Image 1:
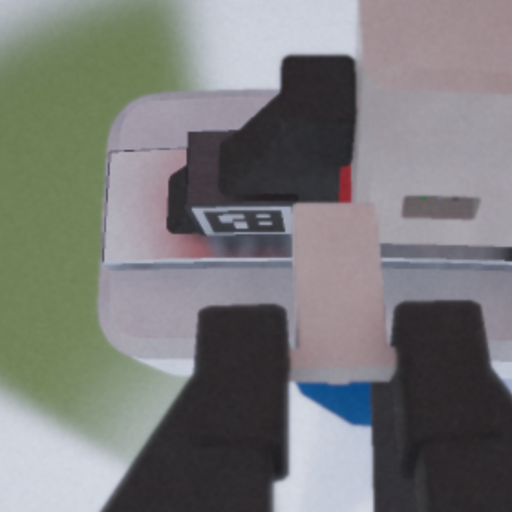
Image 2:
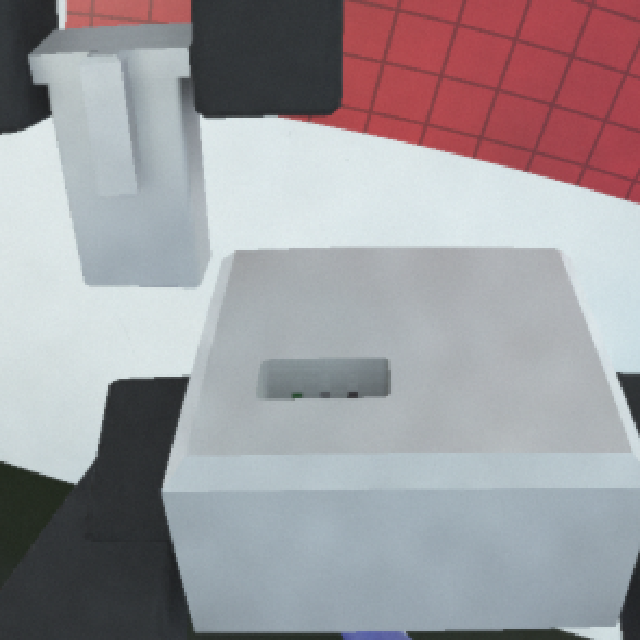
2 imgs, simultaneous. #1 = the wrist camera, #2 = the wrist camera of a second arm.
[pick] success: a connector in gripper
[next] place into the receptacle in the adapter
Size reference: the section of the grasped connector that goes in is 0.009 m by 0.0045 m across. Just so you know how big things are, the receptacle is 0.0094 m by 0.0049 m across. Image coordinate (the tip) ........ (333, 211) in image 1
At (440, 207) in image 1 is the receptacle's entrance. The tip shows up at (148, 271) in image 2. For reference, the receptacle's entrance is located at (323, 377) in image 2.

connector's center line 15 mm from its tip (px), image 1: (340, 340)
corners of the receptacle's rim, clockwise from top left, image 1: (404, 195), (481, 197), (474, 220), (400, 218)
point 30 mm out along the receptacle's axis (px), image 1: (458, 446)
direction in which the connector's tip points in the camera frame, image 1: [-0.02, -0.97, 0.25]
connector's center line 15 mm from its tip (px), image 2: (123, 87)
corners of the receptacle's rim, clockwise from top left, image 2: (261, 359), (389, 357), (391, 397), (254, 399)
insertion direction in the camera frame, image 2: [0.02, 0.71, 0.71]
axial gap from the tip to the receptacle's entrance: 5.5 mm
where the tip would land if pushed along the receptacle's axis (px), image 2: (159, 333)
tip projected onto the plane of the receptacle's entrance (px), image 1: (332, 172)

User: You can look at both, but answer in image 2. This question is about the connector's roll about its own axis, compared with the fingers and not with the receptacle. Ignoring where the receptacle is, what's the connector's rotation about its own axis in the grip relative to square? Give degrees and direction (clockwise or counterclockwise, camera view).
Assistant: 4.2° clockwise

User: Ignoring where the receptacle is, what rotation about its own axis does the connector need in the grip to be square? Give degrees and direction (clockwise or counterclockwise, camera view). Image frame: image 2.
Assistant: 4.2° counterclockwise

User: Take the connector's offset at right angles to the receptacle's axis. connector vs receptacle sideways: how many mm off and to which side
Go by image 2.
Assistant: 11.7 mm, left

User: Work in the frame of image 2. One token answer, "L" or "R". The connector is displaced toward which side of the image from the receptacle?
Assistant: L

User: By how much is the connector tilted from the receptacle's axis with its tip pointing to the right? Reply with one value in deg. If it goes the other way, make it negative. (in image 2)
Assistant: -1.5

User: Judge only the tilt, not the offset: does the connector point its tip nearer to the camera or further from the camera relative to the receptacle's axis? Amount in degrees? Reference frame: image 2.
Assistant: further, 6.1°

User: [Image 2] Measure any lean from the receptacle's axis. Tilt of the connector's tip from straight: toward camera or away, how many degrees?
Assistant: Away, 6.1°

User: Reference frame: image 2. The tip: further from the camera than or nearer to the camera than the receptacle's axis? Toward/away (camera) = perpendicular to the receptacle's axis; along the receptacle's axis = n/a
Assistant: further

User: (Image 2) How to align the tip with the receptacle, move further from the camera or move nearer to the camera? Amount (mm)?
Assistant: nearer, 8.9 mm

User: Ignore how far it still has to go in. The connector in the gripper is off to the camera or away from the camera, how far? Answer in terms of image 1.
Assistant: To the camera, 8.0 mm.

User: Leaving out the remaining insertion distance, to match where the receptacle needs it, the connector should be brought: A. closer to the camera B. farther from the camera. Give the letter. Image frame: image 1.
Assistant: B
